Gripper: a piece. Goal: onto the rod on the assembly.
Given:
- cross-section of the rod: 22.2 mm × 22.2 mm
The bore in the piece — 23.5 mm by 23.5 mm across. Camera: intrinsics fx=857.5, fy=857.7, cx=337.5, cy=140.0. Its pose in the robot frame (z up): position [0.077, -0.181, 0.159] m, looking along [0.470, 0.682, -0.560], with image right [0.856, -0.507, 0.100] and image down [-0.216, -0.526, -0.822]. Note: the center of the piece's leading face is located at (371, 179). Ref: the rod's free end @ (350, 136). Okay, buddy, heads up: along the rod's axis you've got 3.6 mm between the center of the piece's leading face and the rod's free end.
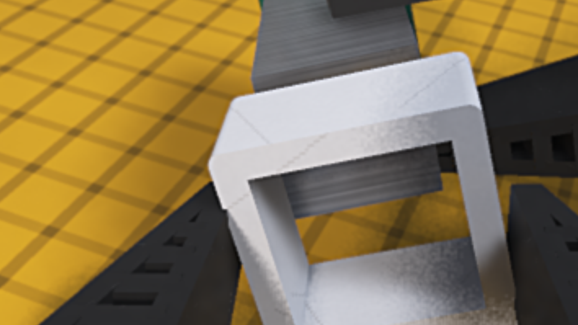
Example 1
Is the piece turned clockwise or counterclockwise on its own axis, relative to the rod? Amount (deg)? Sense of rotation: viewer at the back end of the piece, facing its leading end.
counterclockwise, 1.8°
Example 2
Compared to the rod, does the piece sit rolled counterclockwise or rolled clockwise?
counterclockwise
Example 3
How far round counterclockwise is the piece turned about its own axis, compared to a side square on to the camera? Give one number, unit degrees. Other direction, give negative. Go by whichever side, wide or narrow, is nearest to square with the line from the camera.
13.3
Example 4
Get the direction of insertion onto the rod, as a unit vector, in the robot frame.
[0.49, 0.86, -0.15]
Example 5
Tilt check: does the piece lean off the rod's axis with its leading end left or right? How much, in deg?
right, 4.3°
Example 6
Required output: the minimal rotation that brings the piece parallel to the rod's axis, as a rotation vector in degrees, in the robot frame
[-1, 1, 4]
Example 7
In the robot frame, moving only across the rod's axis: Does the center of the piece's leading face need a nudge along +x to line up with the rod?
no
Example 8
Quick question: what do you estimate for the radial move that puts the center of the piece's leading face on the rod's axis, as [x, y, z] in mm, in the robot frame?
[-2.4, 2.1, 4.4]
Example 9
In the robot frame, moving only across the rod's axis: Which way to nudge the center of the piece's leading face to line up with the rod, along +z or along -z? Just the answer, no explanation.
+z
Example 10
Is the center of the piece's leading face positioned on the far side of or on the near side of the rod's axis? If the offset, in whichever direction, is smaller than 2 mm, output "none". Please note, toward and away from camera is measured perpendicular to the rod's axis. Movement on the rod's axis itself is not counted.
far side
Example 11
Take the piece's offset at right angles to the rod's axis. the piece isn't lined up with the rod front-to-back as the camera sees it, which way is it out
back, away from the camera
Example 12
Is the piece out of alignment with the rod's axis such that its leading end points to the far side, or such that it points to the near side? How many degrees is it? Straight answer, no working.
near side, 0.6°
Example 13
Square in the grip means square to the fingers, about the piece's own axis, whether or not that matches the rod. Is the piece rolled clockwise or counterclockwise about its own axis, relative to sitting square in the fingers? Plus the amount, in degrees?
counterclockwise, 12.9°
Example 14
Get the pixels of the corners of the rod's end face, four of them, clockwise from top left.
(250, 78), (417, 43), (443, 190), (289, 220)
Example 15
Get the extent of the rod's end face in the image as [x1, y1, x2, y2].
[250, 43, 443, 220]
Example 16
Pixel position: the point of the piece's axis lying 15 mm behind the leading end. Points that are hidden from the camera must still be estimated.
(370, 241)
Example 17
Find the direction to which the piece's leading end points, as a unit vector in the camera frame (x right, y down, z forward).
[0.04, -0.45, 0.89]
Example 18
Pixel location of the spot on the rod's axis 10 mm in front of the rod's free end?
(354, 170)
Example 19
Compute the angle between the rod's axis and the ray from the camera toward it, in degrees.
25.6°
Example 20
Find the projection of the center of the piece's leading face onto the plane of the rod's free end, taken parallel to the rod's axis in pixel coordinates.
(369, 166)
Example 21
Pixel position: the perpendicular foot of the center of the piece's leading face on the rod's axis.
(351, 148)
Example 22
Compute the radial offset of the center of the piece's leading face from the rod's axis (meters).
0.005 m
